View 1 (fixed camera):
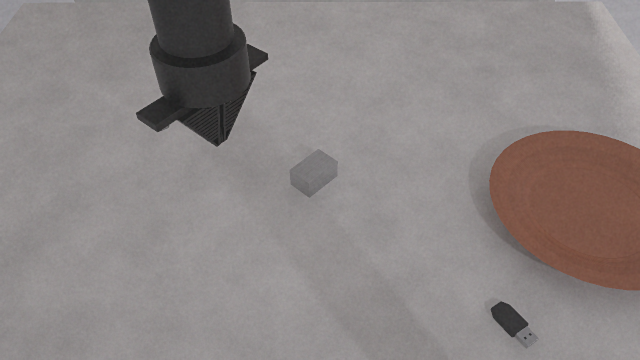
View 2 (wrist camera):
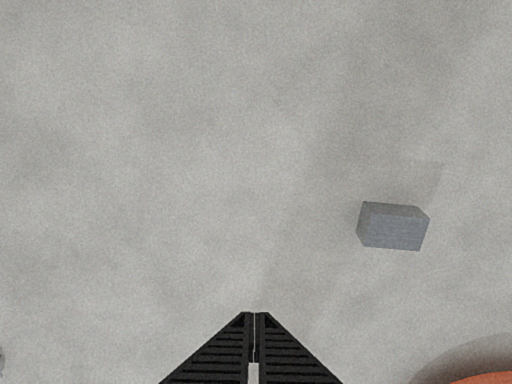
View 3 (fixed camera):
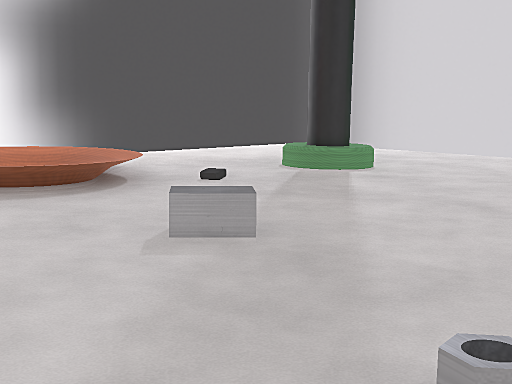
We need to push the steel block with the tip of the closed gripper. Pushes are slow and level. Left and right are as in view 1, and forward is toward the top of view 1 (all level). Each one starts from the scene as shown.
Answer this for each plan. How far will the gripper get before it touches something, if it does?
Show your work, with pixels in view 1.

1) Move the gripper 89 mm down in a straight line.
Path of the gripper's tip: (217, 140) to (233, 216)
Height above the table: 114 mm to 25 mm
Nothing is in the way.
Answer: All the way

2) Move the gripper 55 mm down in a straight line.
Path of the gripper's tip: (217, 140) to (227, 190)
Height above the table: 114 mm to 59 mm
Nothing is in the way.
Answer: All the way
